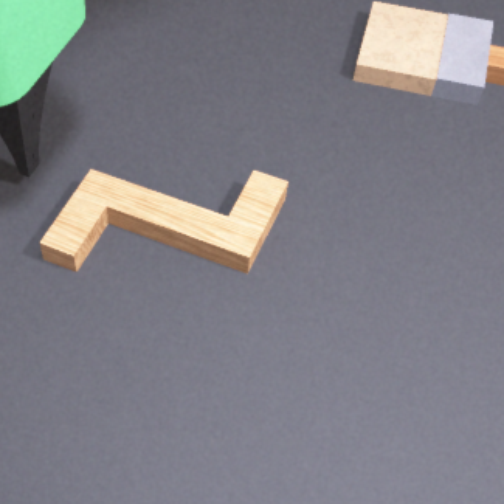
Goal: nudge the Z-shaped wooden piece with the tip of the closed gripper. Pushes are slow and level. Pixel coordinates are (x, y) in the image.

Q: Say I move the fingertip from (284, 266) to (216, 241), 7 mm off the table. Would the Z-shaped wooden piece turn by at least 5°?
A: No

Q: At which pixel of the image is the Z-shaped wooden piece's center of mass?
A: (167, 220)
